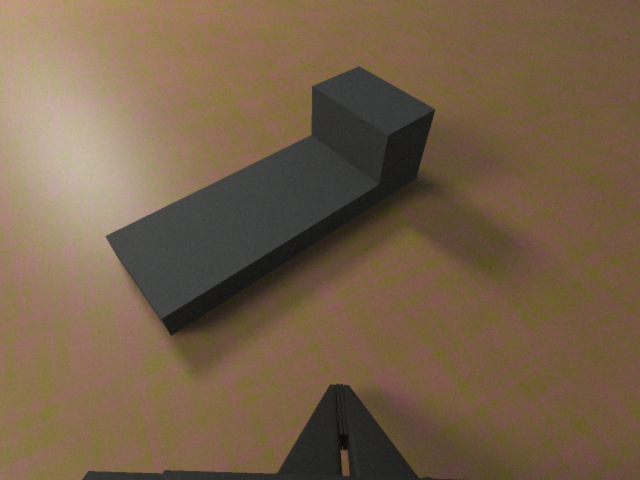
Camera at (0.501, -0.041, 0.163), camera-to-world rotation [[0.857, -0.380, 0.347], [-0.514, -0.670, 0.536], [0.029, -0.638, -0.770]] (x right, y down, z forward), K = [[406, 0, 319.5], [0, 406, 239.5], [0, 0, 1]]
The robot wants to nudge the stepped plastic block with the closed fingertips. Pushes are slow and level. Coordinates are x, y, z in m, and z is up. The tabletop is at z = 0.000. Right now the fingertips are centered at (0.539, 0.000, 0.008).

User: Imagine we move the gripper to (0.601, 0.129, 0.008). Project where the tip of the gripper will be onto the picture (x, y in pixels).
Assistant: (309, 152)

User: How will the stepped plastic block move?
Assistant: It slides along with almost no turn.
